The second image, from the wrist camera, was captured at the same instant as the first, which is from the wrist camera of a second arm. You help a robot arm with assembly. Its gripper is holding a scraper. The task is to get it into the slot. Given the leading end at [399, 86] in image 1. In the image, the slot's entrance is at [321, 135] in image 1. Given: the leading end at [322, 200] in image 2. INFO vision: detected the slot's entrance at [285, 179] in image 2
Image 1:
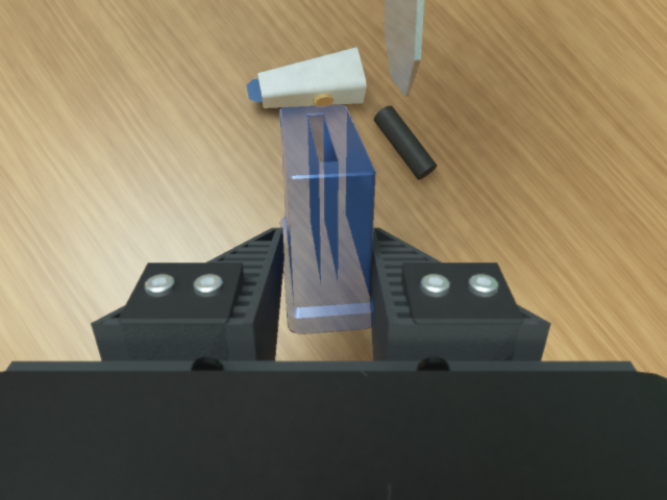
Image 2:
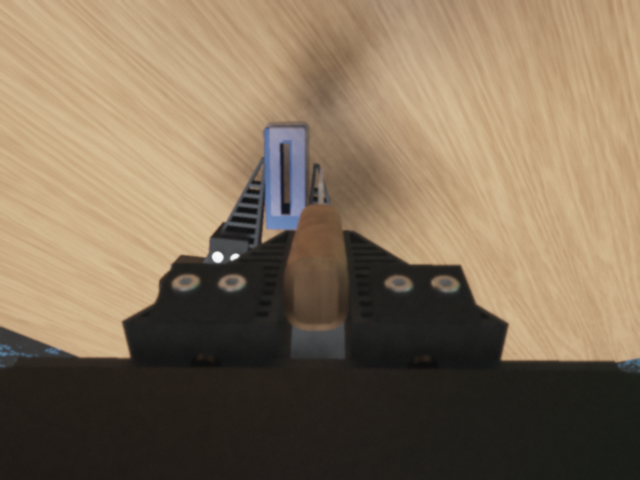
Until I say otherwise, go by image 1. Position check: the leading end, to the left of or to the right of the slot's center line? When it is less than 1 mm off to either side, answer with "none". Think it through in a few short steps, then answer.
Leading end at [399, 86], slot at [321, 135]
Gap along the axis ≈ 11.8 mm
Pushed straight in, it lands at [395, 143]
Its miss has a component of 74.0 px right
Scale that way ≈ 4.75 px/mm
Offset = 74.0 / 4.75 = 15.6 mm
Answer: right

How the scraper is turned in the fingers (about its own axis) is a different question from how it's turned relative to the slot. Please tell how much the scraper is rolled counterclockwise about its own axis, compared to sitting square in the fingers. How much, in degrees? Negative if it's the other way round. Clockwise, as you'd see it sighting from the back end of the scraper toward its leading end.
0

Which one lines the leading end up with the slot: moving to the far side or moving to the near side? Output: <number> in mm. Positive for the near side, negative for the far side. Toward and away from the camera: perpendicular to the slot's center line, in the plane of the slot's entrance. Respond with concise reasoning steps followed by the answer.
Leading end at [399, 86], slot at [321, 135]
Gap along the axis ≈ 11.8 mm
Pushed straight in, it lands at [395, 143]
Its miss has a component of 7.1 px to the near side
Scale that way ≈ 1.71 px/mm
Offset = 7.1 / 1.71 = 4.2 mm
Answer: -4.2

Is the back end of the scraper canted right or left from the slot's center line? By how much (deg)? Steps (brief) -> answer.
Leading end at [399, 86]
10 mm back along its center line: [400, 32]
If it were straight, that would be at [402, 32]
The difference has a component of 1.6 px left
At about 5.4 px/mm, that's 1.6 / 5.4 = 0.3 mm
Its back end leans asin(0.3 / 10) = 2° that way, so its leading end points right
Answer: left, 2°

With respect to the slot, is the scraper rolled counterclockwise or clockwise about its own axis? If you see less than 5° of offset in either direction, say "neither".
neither

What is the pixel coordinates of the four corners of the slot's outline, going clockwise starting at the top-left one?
[307, 113], [323, 113], [338, 160], [319, 161]

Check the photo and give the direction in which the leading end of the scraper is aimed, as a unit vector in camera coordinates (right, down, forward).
[0.03, 0.85, 0.53]

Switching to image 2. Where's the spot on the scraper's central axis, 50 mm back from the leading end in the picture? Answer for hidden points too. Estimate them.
[320, 228]

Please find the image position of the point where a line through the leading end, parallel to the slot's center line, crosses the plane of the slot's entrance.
[321, 195]
